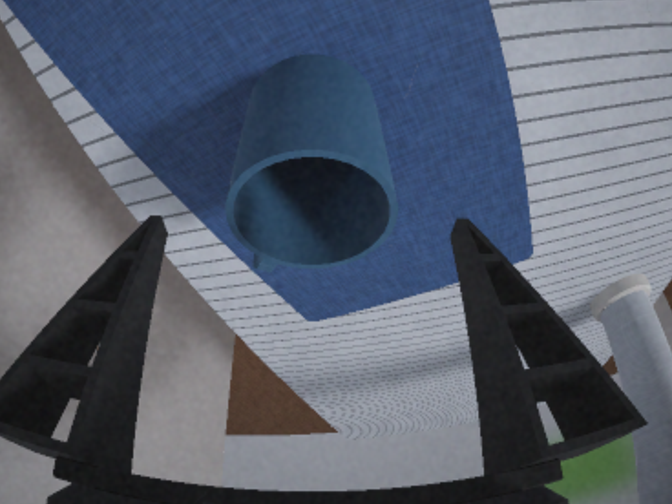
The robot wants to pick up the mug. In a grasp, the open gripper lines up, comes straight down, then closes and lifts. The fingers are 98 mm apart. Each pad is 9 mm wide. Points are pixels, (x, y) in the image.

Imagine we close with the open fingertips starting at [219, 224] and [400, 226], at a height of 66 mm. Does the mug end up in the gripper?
Yes.
